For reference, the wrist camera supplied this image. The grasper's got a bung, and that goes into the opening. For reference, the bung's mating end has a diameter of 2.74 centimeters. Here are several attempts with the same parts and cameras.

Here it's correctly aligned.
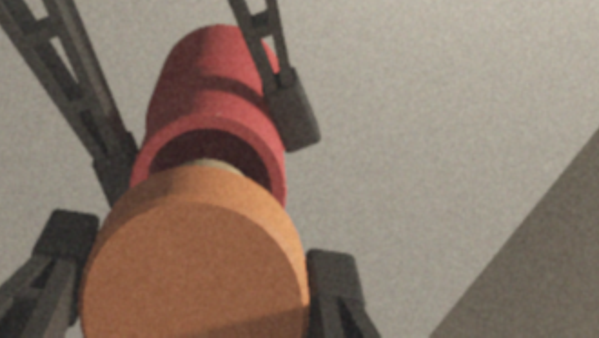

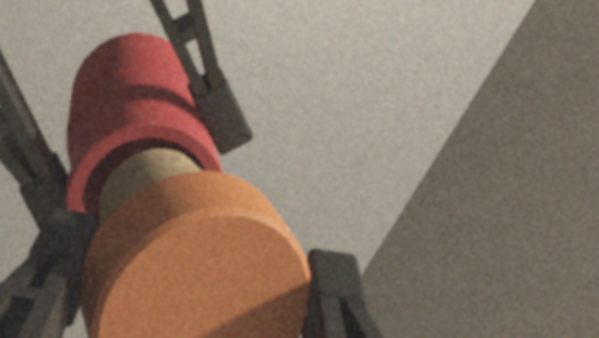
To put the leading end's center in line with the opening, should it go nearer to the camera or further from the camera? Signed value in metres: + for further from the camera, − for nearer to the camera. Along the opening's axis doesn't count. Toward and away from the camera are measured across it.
0.003
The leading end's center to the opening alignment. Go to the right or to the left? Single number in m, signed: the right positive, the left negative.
-0.001
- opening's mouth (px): (148, 203)
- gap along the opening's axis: 0.006 m

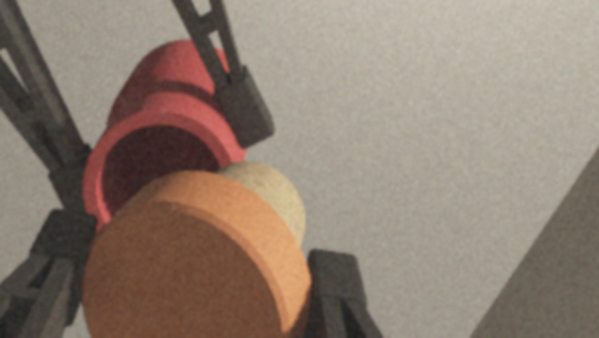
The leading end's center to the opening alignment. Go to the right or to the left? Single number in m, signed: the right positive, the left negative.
-0.020
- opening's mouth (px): (160, 189)
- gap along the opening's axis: 0.011 m

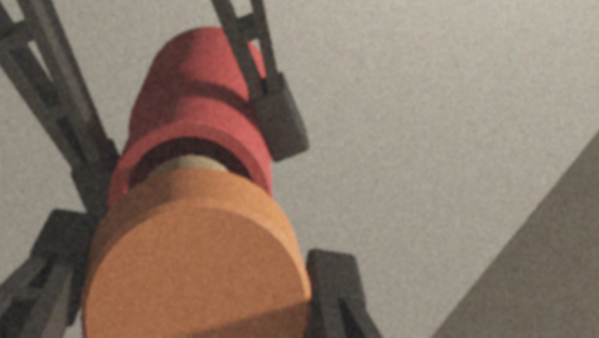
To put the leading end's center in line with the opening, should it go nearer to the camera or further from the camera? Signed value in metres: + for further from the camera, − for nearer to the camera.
0.000
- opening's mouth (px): (189, 203)
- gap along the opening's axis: 0.001 m

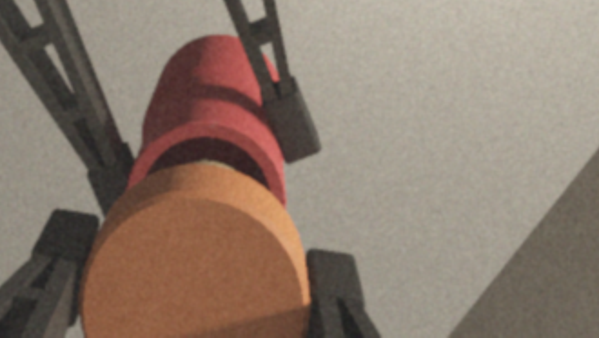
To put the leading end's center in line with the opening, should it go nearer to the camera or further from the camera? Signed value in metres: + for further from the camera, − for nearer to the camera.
0.000
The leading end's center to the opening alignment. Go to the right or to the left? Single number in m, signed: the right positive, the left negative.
0.000
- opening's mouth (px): (205, 202)
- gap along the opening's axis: 0.005 m

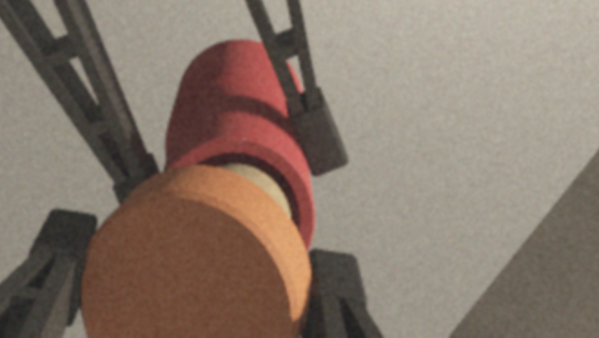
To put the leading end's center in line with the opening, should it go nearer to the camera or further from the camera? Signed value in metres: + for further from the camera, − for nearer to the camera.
0.002
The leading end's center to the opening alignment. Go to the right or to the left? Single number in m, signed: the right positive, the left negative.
-0.001
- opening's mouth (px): (233, 218)
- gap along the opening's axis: 0.005 m

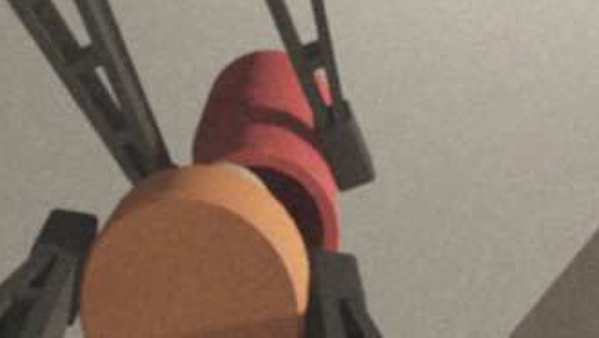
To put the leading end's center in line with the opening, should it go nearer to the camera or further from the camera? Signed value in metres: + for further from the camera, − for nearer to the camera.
0.003
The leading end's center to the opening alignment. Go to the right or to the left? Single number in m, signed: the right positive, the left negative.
0.008
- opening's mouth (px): (257, 232)
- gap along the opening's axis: 0.002 m

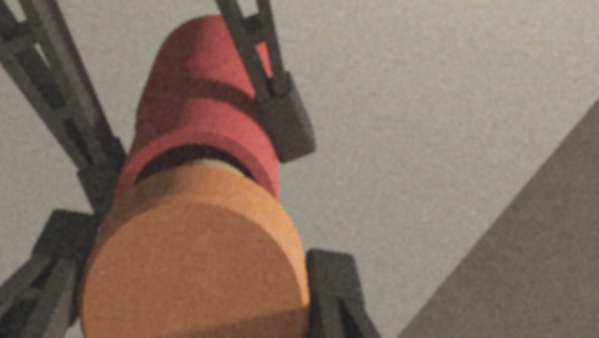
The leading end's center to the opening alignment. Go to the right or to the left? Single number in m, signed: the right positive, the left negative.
-0.002
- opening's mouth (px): (196, 208)
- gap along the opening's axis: 0.001 m
